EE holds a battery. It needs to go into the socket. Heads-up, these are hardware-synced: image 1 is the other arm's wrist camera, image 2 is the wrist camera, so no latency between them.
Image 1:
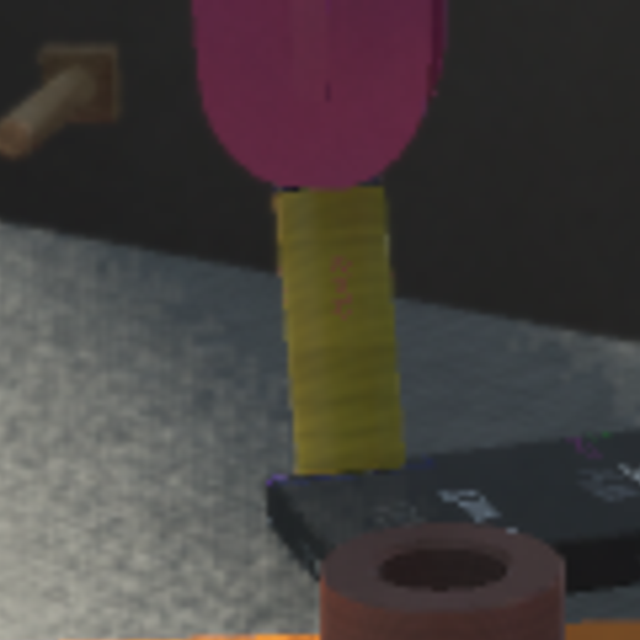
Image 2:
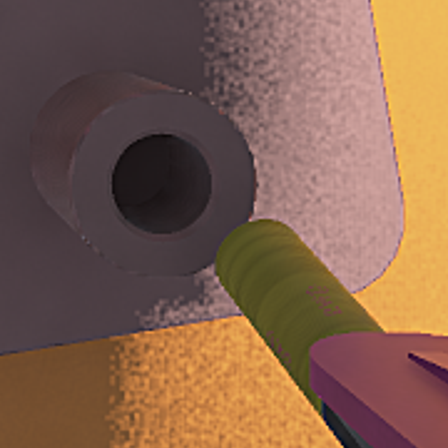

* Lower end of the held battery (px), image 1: (351, 473)
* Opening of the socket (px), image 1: (441, 563)
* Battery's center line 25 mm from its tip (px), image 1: (331, 212)
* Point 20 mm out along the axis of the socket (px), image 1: (439, 358)
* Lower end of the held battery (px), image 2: (257, 257)
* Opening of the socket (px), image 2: (163, 185)
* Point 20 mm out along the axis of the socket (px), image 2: (215, 217)
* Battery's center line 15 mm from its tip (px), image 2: (316, 329)
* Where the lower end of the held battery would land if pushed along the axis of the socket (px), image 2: (239, 245)
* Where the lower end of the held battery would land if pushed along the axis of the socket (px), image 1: (353, 534)
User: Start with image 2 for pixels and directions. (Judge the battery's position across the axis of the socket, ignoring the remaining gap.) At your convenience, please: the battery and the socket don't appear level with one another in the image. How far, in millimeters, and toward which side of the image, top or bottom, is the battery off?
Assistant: Toward the bottom, 7 mm
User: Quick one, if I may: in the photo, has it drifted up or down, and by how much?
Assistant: Down, 7 mm
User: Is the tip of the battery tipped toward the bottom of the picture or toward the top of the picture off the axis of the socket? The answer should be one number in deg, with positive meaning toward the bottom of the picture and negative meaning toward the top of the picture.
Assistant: -17
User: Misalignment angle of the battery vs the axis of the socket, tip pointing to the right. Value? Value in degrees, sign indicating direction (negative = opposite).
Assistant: -5
